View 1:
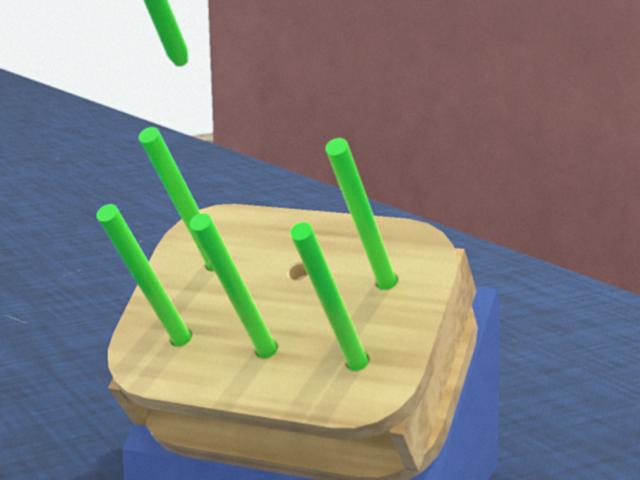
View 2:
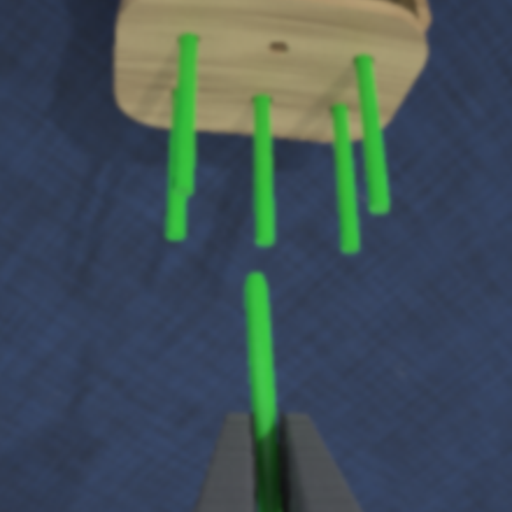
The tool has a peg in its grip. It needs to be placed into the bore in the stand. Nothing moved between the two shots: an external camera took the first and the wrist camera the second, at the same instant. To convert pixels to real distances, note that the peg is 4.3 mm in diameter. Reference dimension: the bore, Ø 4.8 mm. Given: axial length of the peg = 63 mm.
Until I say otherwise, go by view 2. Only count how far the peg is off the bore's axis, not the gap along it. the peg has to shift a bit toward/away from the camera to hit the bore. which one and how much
away, 3.5 mm
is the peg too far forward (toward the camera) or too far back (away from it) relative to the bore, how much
too far forward, 3.5 mm
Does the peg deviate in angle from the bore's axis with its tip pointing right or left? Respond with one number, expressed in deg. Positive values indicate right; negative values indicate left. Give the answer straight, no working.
-3
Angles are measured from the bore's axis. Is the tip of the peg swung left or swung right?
It's swung left.
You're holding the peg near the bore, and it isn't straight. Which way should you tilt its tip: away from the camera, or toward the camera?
away
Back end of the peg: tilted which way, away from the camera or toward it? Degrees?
Away from the camera, 2°
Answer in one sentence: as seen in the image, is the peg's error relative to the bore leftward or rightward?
Its error is leftward.
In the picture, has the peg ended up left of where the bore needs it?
Yes
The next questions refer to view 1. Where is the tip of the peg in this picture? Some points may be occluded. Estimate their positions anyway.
[181, 61]
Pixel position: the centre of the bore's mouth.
[298, 271]
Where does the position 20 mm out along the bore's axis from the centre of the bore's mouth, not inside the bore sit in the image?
[272, 214]
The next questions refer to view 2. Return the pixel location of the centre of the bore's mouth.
[277, 49]
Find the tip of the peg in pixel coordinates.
[255, 276]
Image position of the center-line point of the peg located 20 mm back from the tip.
[261, 374]
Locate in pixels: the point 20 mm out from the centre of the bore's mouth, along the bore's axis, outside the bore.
[280, 112]
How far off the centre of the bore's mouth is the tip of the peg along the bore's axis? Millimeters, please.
62.4 mm
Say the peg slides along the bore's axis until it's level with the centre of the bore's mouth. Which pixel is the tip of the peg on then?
[251, 40]
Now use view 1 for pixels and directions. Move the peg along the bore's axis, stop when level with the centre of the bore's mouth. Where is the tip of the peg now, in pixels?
[274, 261]
